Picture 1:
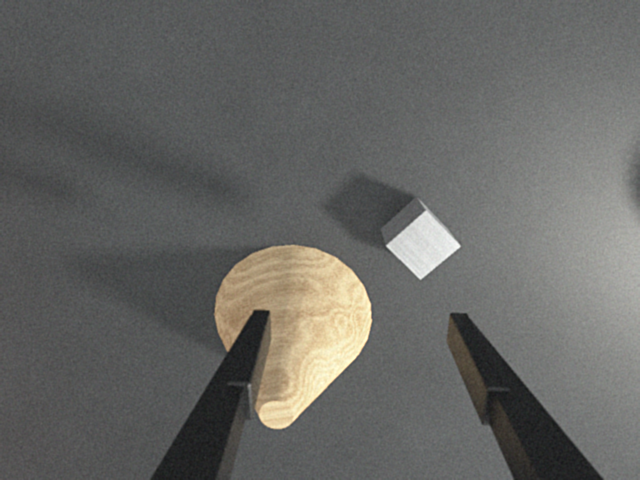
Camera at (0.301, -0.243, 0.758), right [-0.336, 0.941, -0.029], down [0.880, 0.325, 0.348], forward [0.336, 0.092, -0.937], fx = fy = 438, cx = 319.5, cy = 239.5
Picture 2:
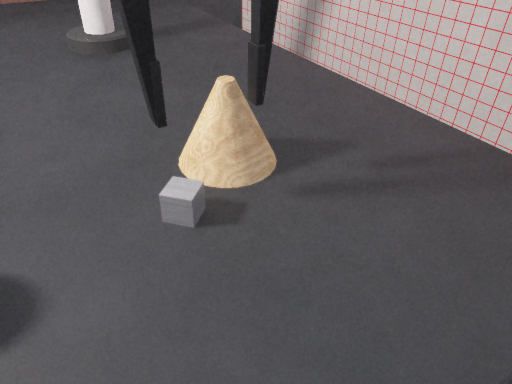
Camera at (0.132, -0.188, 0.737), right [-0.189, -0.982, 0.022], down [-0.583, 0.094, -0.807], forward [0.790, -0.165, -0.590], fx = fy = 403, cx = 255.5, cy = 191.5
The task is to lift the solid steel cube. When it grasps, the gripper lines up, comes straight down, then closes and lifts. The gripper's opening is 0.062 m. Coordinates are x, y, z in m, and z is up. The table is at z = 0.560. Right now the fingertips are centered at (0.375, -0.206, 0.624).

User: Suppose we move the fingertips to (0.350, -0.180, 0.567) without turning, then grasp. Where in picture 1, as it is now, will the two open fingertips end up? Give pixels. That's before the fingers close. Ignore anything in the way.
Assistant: (356, 234) and (492, 236)

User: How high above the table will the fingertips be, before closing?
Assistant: 0.007 m

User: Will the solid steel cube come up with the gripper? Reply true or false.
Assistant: true

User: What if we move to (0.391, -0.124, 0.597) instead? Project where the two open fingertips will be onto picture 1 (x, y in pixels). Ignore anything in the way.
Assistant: (446, 379) and (588, 382)

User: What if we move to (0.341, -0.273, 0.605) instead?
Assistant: (127, 162) and (302, 163)
